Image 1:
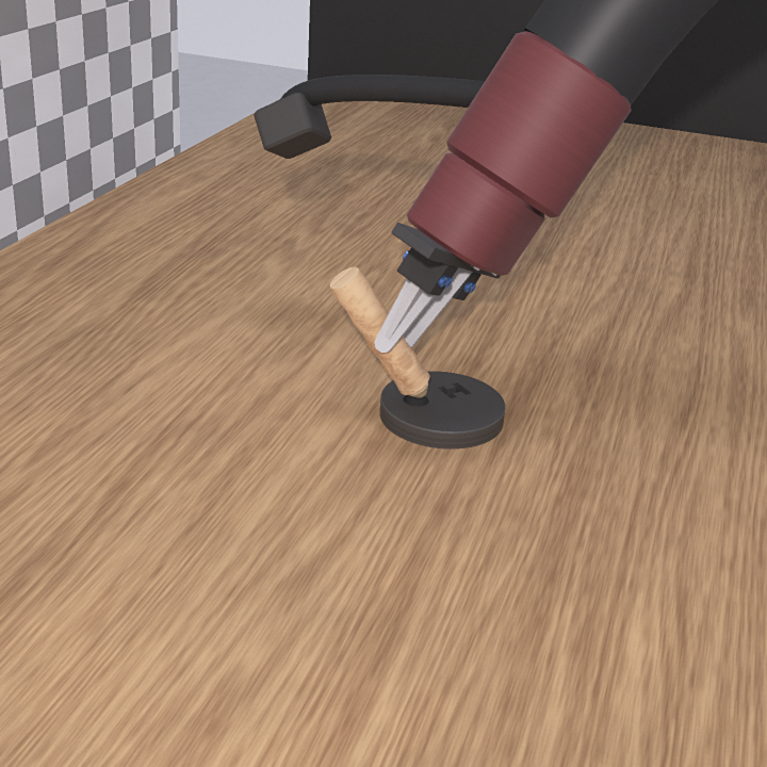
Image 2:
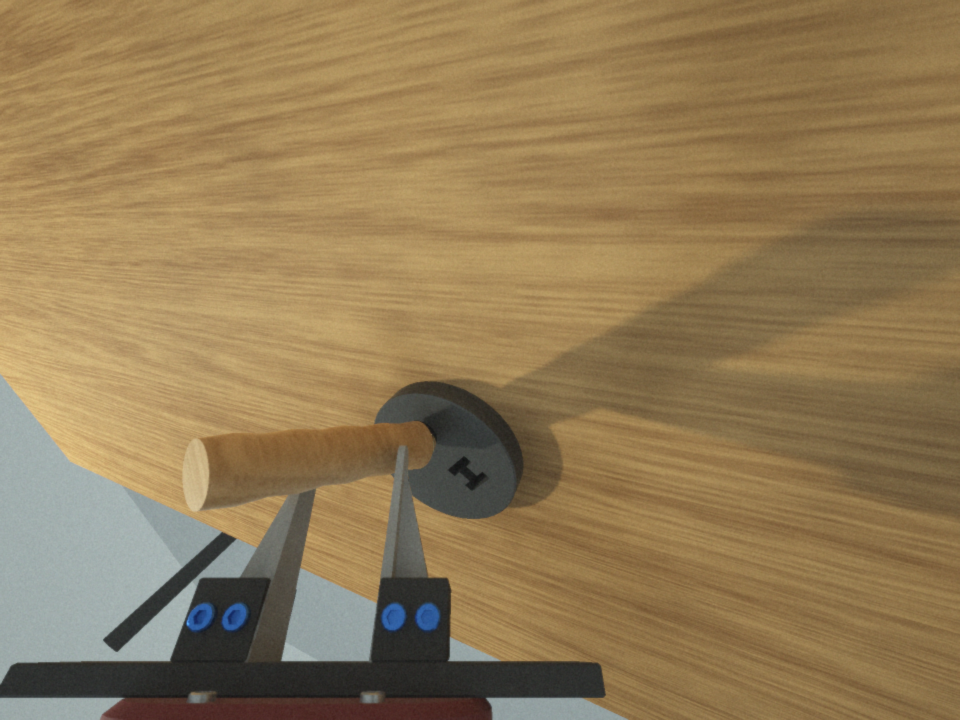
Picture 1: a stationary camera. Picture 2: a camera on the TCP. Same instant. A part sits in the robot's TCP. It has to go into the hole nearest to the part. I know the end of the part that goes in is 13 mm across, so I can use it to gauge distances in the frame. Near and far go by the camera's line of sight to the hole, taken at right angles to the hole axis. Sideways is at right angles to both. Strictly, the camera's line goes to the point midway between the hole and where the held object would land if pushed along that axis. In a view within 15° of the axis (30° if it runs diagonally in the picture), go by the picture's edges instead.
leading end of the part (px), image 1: [421, 393]
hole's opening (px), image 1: [416, 400]
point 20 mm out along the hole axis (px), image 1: [419, 366]
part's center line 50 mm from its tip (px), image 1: [374, 323]
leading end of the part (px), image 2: [430, 442]
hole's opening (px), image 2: [422, 434]
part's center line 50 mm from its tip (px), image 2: [314, 458]
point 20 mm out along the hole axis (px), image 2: [394, 468]
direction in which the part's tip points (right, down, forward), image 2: [0.61, 0.07, 0.79]
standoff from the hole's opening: 1.9 mm
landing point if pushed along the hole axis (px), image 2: [432, 439]
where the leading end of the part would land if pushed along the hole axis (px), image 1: [421, 397]
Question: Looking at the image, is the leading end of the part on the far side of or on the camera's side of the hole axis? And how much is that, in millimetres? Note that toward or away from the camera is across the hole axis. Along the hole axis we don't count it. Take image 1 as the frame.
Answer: far side, 3.8 mm
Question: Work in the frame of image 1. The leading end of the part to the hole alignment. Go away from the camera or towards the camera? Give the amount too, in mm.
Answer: towards, 3.8 mm
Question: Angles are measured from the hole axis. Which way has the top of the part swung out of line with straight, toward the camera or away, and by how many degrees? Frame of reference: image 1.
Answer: Toward the camera, 8°
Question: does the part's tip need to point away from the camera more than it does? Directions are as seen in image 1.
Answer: no
